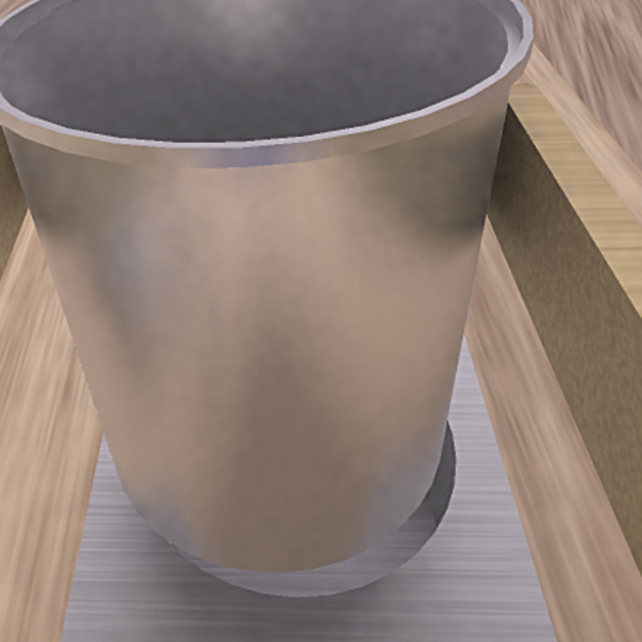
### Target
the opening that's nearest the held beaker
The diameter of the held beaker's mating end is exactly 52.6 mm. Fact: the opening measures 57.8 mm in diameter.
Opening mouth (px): [290, 433]
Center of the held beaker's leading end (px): [274, 417]
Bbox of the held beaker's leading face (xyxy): [113, 310, 441, 571]
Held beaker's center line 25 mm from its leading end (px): [266, 295]
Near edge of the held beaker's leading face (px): [270, 572]
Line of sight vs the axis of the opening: 38°
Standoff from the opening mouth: 13.9 mm
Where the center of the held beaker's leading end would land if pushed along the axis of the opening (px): [274, 472]

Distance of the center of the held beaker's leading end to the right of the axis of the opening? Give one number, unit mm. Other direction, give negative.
-2.8

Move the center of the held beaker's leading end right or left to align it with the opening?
Right

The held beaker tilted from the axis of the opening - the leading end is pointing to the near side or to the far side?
Near side

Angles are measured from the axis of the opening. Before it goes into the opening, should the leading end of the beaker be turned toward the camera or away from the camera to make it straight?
away

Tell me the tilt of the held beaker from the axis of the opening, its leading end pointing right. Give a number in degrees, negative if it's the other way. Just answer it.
3

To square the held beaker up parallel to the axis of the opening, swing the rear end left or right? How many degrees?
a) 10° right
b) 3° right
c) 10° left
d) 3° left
b

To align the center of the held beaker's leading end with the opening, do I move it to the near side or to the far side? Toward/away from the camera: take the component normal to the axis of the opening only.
Far side

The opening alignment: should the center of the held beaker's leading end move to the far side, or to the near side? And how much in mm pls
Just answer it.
Far side, 8.1 mm
